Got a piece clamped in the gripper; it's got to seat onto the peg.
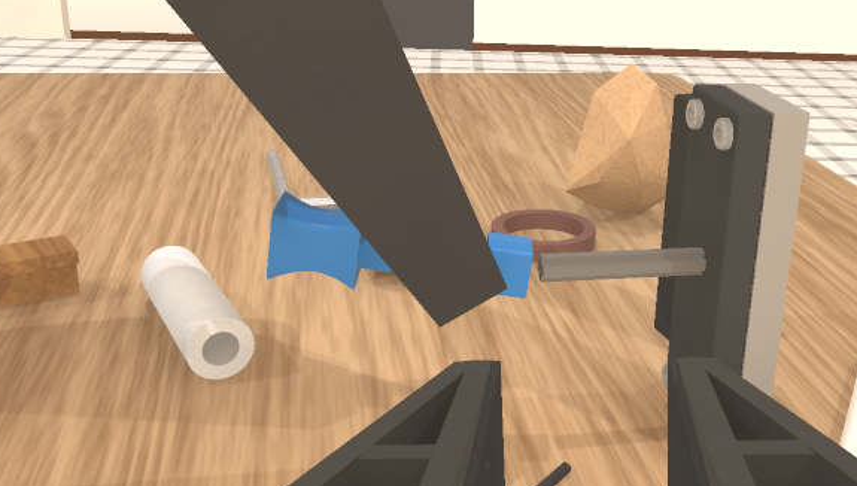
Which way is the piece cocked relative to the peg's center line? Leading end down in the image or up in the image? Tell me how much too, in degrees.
down, 10°
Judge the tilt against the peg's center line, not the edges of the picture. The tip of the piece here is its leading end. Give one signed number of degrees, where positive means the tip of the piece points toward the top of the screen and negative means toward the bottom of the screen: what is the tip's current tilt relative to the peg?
-10
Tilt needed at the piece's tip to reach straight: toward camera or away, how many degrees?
Away, 6°
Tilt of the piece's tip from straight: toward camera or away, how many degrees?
Toward, 6°
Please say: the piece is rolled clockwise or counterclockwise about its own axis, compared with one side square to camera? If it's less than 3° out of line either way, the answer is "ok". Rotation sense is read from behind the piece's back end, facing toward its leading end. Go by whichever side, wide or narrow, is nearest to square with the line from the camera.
clockwise
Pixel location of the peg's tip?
(540, 268)
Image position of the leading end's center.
(528, 267)
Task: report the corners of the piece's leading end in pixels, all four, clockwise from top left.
(531, 236), (533, 253), (525, 299), (523, 280)
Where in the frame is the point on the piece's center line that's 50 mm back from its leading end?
(292, 236)
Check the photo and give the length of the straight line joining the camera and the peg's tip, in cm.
22.3 cm
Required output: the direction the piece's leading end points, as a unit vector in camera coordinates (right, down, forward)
[0.98, 0.14, 0.13]
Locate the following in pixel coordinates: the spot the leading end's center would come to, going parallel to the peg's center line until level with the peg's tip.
(542, 267)
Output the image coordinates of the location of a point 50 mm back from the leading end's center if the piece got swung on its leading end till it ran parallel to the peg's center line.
(288, 278)
